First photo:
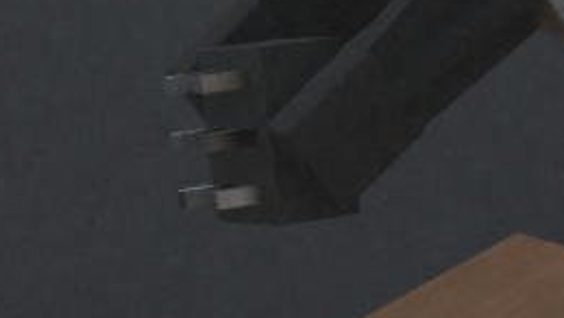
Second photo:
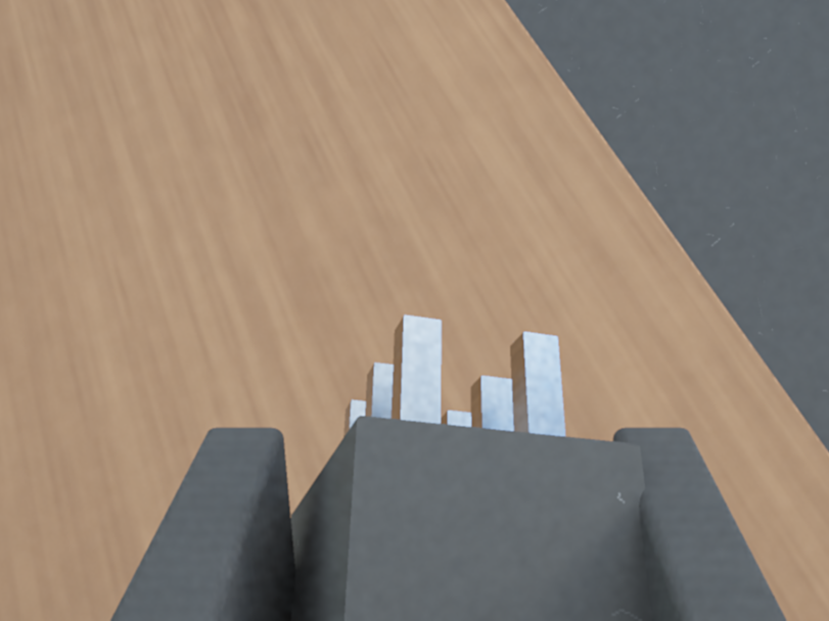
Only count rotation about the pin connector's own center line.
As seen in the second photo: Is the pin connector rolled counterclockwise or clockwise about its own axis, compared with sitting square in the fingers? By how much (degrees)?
clockwise, 18°
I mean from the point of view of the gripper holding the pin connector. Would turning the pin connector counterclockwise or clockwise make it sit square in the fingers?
counterclockwise
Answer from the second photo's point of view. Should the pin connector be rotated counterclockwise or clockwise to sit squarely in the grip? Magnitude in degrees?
counterclockwise, 18°
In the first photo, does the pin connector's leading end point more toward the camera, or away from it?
toward
